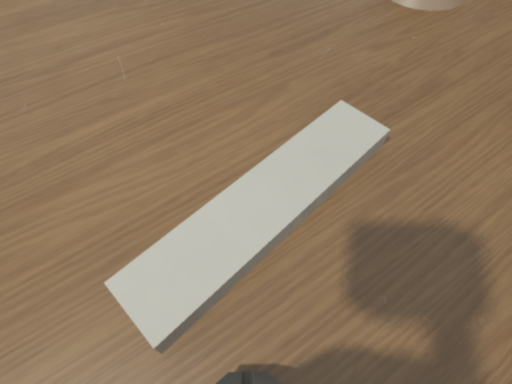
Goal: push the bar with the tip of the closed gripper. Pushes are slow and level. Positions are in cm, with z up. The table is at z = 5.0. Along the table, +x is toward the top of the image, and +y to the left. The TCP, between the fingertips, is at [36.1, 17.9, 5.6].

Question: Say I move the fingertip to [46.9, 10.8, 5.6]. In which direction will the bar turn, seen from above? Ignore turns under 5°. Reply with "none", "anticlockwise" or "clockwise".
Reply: none
